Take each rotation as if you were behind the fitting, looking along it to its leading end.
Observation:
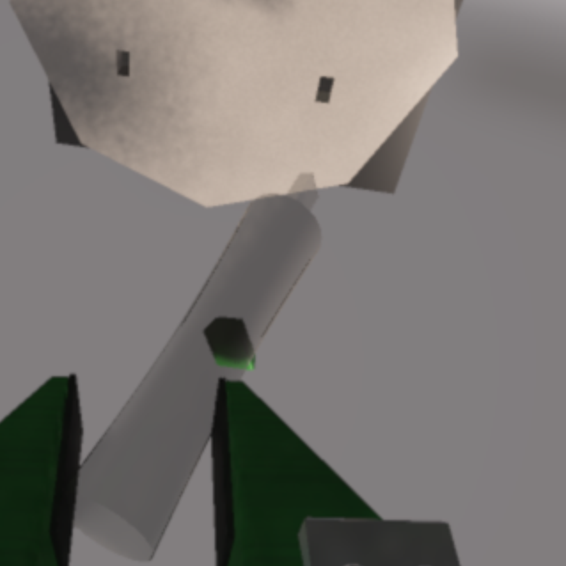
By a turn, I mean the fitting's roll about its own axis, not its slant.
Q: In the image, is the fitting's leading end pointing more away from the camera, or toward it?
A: Away

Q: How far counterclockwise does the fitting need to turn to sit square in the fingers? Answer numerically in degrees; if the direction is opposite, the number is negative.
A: -24
